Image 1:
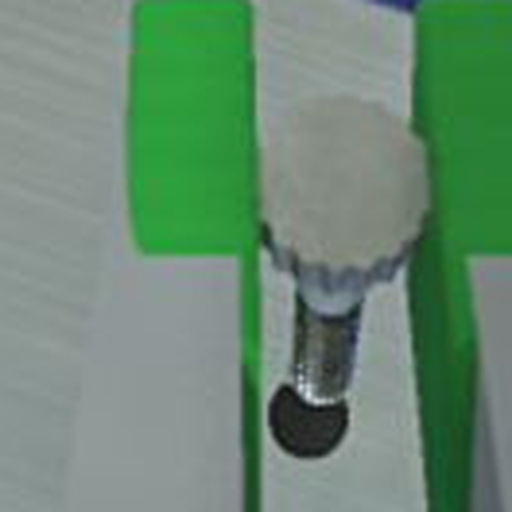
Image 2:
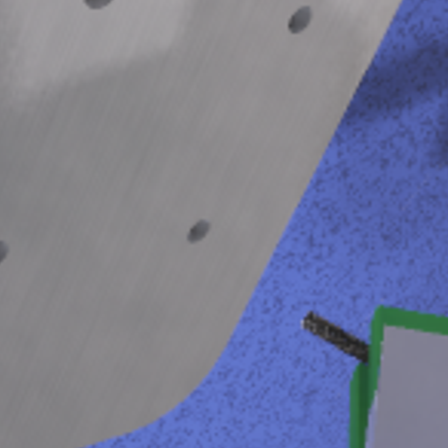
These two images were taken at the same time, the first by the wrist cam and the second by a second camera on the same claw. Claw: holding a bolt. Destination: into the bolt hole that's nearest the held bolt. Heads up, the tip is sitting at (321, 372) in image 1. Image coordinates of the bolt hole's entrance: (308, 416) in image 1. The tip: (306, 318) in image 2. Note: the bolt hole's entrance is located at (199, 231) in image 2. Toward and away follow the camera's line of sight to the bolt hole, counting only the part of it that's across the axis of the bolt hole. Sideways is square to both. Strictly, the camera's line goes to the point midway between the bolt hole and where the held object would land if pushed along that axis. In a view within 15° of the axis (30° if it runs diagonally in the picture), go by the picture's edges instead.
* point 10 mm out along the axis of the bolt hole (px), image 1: (314, 406)

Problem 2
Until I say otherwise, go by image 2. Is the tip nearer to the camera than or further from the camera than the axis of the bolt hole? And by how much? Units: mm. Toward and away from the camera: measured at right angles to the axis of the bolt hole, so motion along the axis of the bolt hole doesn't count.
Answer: further, 0.5 mm
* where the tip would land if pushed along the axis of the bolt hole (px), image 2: (203, 229)
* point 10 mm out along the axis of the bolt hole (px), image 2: (242, 269)
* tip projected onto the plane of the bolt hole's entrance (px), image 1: (307, 398)

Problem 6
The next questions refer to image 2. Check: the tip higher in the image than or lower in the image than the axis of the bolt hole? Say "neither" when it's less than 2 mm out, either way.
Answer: neither

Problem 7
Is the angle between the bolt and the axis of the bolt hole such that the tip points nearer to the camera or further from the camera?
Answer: nearer

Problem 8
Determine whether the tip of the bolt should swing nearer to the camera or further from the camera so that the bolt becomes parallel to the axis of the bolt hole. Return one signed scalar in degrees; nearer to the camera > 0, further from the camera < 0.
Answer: -9

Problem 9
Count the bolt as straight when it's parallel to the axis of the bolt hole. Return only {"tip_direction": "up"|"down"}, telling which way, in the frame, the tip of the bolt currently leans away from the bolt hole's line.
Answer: {"tip_direction": "down"}

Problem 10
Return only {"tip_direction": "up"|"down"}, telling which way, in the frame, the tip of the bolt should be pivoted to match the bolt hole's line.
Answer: {"tip_direction": "up"}
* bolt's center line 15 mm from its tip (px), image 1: (333, 262)
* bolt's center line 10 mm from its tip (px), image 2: (365, 353)

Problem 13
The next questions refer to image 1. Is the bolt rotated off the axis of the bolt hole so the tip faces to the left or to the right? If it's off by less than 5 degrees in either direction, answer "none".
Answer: none
